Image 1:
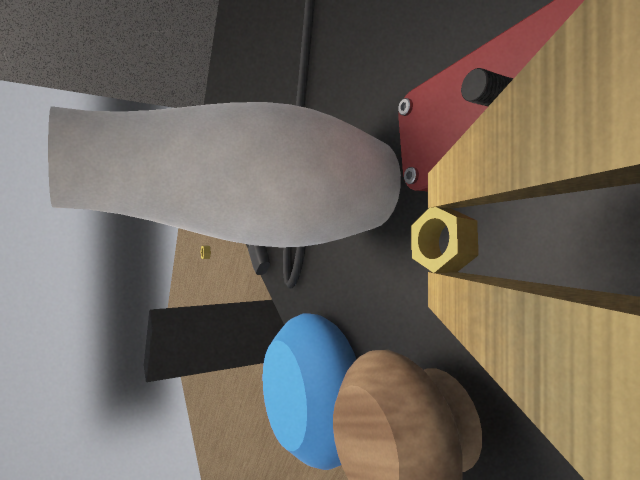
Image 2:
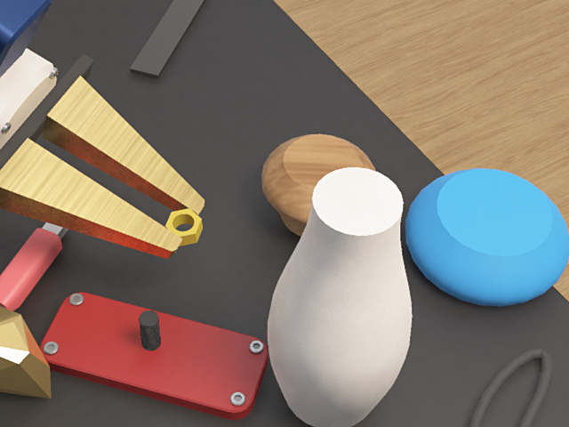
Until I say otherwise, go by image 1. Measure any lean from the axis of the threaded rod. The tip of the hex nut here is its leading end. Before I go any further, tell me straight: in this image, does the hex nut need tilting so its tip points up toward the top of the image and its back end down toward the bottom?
Yes

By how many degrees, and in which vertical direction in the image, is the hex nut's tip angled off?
5° down

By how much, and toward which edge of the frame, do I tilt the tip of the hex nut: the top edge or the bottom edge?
5° toward the top edge

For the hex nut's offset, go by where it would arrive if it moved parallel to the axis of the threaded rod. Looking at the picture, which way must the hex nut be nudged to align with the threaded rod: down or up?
Up

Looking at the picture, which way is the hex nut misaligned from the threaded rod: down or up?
Down

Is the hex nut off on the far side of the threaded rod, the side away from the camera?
No
